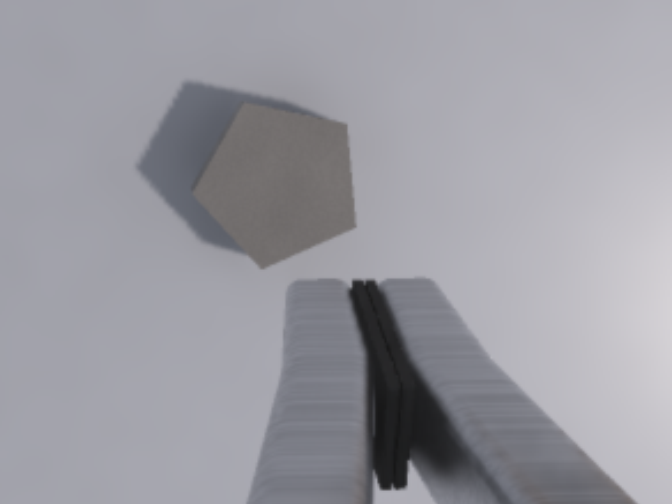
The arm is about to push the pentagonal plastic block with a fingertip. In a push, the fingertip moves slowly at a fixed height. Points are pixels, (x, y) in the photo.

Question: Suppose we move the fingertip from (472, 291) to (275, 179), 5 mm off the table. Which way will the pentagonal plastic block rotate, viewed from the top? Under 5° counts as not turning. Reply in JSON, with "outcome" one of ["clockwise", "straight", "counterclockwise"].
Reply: {"outcome": "straight"}
